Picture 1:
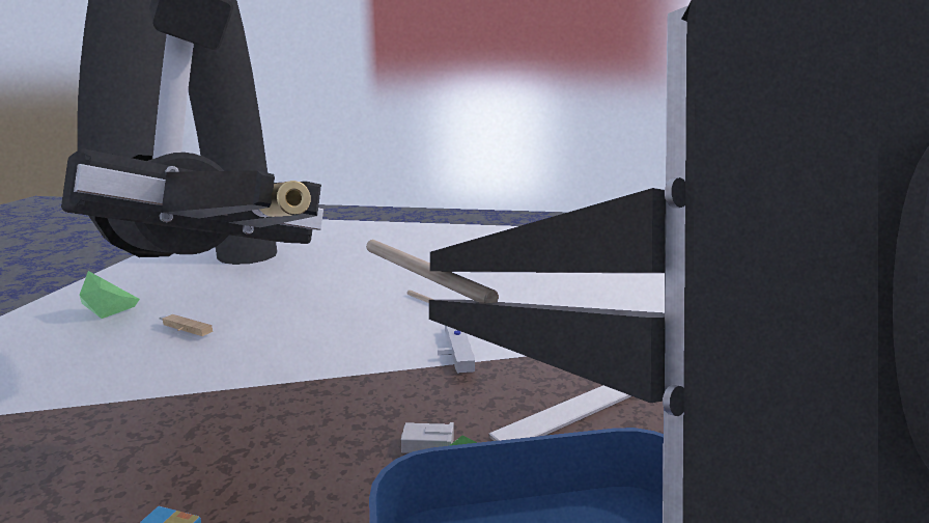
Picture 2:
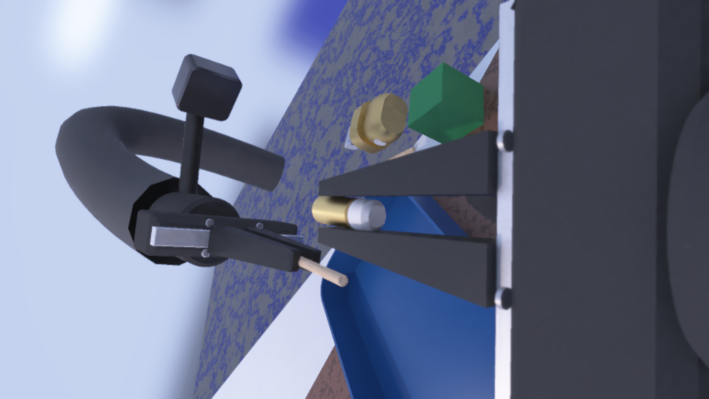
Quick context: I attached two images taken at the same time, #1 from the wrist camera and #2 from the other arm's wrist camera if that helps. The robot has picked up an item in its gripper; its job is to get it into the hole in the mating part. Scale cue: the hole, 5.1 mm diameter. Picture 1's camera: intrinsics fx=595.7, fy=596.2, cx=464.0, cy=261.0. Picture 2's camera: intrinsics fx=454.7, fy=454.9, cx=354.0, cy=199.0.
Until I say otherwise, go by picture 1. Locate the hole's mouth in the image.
(294, 197)

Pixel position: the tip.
(371, 245)

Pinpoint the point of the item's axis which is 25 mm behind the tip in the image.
(408, 261)

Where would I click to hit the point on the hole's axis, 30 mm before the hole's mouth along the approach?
(333, 192)

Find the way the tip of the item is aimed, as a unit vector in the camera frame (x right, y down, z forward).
[-0.57, -0.22, 0.79]

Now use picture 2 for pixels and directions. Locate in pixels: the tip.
(343, 280)

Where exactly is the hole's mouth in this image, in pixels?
(323, 209)

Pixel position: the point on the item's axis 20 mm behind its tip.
(323, 271)

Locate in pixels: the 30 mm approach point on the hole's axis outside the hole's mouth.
(285, 203)

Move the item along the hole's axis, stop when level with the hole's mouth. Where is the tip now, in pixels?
(343, 281)

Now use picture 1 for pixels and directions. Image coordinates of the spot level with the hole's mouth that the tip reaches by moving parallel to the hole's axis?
(371, 245)

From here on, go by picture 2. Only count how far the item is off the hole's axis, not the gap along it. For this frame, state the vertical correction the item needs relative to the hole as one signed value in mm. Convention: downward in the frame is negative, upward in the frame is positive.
+25.3 mm

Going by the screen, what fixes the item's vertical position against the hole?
Bring it higher

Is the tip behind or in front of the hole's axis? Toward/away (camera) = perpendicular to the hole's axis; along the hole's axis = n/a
behind

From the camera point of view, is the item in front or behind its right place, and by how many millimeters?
Behind, 18.0 mm

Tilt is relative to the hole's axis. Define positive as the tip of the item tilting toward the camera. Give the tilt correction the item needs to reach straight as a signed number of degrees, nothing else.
-10

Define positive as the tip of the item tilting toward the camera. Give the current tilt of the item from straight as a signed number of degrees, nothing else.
10

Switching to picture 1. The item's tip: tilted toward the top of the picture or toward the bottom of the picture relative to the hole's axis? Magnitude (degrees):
10° up
